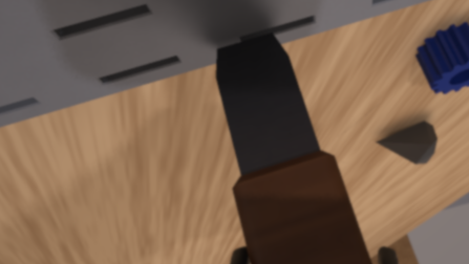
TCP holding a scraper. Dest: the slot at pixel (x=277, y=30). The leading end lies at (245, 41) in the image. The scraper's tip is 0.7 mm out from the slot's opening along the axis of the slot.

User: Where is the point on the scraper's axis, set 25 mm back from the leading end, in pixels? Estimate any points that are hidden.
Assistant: (271, 129)
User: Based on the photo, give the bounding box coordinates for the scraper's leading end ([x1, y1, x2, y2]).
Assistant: [216, 32, 272, 50]
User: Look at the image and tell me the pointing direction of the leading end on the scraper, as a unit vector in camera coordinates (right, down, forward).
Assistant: [-0.30, -0.86, 0.42]
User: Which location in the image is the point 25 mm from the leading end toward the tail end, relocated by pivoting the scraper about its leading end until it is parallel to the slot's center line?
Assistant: (270, 128)
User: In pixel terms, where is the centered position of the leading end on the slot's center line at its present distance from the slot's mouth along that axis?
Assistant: (278, 32)
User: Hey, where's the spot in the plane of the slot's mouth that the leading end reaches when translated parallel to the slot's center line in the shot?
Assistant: (244, 39)
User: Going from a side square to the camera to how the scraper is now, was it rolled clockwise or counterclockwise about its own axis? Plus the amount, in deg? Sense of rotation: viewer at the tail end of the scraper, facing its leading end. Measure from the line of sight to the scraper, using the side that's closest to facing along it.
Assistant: 1 degree counterclockwise
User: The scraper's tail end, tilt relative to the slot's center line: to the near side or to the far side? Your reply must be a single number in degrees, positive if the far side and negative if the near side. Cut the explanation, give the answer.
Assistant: 2
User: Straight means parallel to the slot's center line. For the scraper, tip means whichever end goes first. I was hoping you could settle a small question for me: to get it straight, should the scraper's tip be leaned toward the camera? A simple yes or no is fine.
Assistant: No
